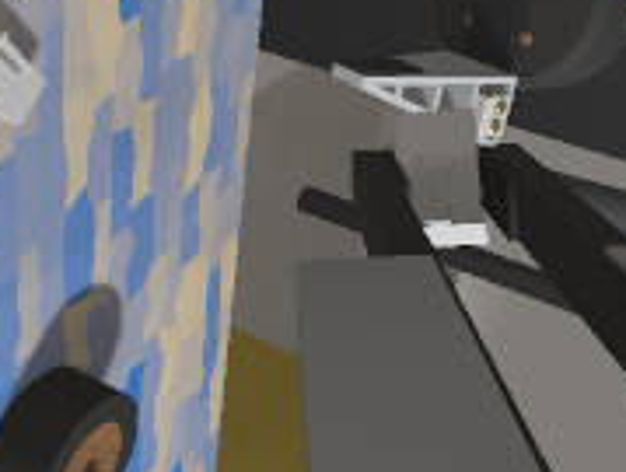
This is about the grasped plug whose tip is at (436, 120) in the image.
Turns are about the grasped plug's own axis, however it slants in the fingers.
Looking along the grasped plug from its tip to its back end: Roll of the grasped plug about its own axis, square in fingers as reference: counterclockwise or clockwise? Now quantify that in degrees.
13.1° clockwise

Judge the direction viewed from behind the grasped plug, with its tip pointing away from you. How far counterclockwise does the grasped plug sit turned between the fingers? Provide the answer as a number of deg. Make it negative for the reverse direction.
13.1

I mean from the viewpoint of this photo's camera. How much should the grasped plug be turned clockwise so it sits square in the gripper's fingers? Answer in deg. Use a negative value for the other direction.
13.1
